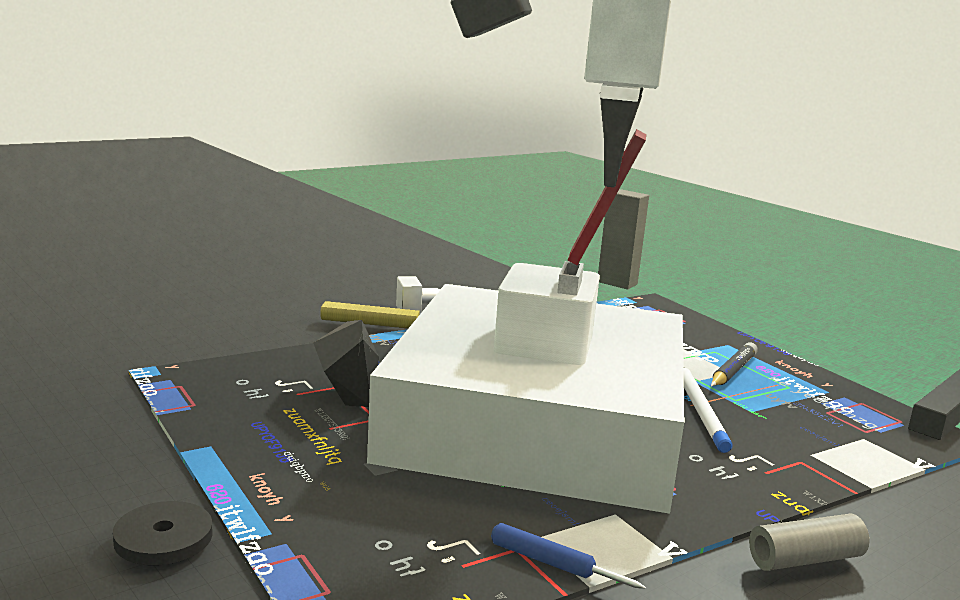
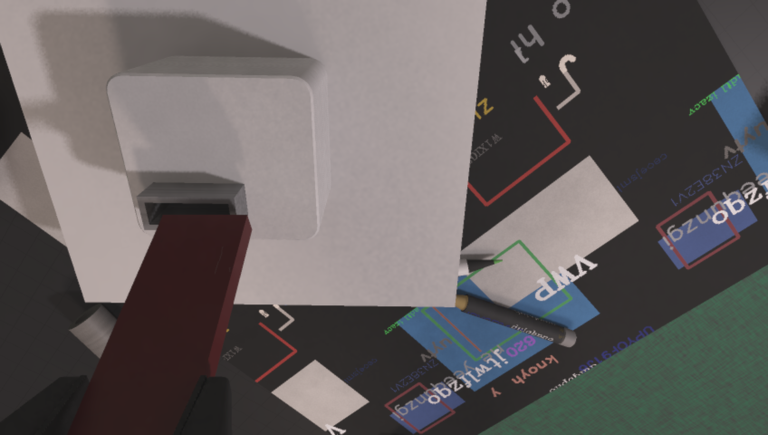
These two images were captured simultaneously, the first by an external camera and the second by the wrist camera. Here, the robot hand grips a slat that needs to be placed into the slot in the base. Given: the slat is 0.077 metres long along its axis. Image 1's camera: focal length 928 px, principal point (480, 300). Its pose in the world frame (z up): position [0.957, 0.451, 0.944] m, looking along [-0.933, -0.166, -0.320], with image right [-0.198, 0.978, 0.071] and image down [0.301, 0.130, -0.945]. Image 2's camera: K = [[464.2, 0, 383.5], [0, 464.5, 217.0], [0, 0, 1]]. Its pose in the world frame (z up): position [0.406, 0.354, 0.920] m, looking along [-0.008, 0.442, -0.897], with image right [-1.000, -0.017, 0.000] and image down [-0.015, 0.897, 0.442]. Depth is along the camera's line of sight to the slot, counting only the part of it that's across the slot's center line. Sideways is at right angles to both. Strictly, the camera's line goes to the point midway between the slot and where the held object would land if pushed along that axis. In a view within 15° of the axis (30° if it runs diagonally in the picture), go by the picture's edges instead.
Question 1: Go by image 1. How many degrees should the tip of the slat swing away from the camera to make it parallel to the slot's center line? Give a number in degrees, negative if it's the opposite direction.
-1
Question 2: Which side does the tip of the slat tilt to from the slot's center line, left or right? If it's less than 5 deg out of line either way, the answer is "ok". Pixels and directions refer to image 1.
left
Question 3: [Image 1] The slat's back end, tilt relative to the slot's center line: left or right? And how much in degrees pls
21 deg right
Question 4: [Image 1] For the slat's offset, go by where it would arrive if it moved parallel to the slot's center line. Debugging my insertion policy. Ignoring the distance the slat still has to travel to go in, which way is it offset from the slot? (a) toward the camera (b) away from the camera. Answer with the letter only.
b
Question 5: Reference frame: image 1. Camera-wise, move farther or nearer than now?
Nearer
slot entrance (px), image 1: (571, 268)
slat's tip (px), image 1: (574, 257)
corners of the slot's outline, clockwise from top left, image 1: (567, 262), (580, 263), (575, 275), (563, 273)
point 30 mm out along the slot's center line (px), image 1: (577, 216)
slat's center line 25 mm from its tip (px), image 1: (595, 219)
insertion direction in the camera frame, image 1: [-0.07, 0.94, 0.32]
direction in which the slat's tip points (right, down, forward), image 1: [-0.43, 0.83, 0.35]
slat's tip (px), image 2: (208, 221)
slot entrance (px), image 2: (188, 214)
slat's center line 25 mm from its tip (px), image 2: (182, 298)
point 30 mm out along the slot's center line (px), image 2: (139, 270)
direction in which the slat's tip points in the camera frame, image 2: [0.00, -0.74, 0.67]
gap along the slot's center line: 4.5 mm
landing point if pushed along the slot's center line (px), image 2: (213, 214)
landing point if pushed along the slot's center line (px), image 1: (573, 265)
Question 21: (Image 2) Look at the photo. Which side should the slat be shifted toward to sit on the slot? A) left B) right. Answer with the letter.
A
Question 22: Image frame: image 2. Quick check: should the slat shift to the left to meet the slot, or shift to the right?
It should shift to the left.
